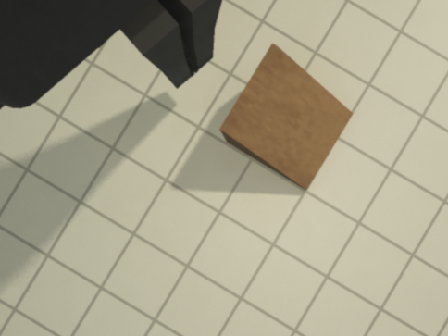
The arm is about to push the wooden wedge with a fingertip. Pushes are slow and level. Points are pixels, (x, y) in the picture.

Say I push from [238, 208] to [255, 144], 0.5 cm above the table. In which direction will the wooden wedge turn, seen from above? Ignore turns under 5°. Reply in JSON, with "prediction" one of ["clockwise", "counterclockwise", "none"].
{"prediction": "clockwise"}
